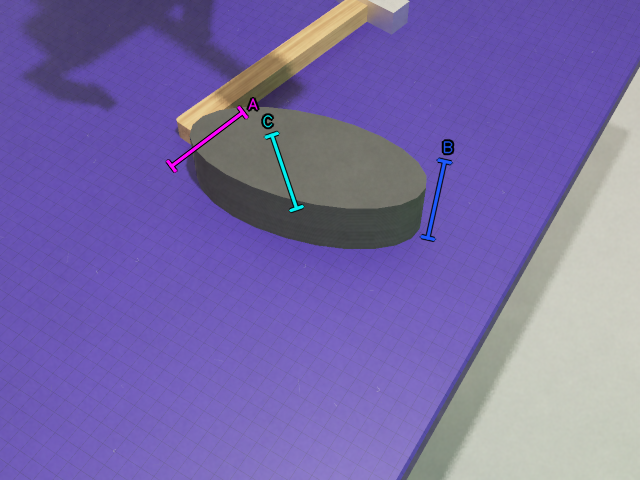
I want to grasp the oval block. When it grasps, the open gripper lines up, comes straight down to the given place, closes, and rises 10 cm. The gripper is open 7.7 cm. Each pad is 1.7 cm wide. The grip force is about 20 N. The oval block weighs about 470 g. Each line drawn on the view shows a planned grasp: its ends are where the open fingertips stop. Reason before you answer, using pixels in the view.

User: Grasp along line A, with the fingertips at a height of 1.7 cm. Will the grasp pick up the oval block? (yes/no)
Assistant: Open fingertips: (171, 166) and (242, 112)
Way in: clear.
The fingers overlap it by 2.8 cm from their tips.
They only catch its edge, so the first finger pushes it aside.
Answer: no
